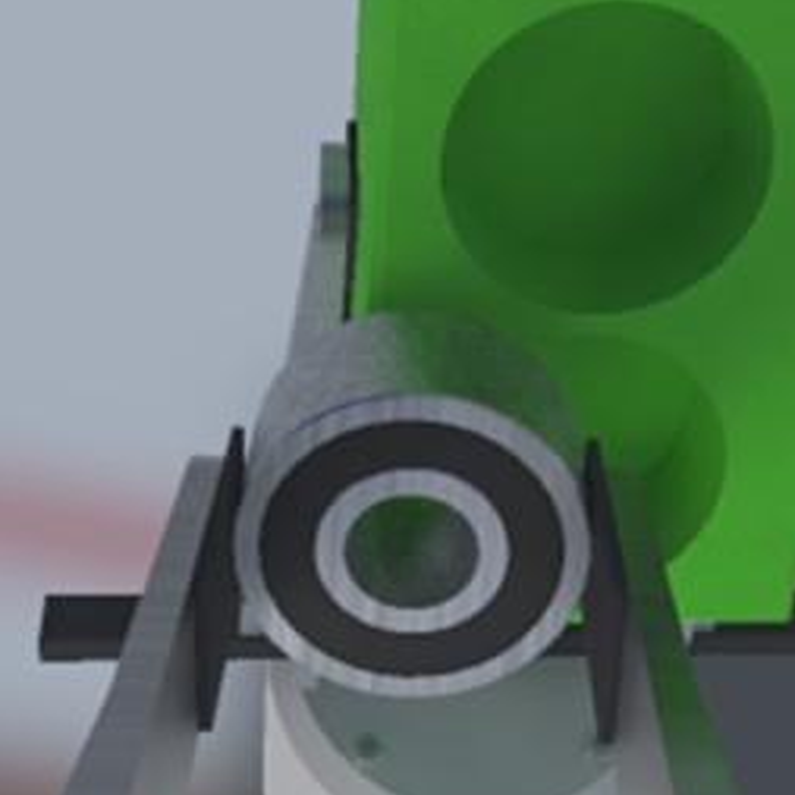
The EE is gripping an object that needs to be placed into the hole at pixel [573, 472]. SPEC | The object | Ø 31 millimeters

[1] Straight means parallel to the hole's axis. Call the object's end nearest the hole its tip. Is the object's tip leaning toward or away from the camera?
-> It's leaning away from the camera.
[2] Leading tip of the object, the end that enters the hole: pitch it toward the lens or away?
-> Toward the lens
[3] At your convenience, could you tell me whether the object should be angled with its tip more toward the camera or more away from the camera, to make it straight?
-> Toward
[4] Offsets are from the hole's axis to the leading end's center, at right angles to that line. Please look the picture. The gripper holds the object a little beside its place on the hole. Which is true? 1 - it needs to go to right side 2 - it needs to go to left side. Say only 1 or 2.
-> 1
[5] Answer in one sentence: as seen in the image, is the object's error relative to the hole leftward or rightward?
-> Its error is leftward.
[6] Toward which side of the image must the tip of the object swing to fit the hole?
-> Left
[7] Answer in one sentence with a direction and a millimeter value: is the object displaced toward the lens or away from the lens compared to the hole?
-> It is displaced 9 mm toward the lens.
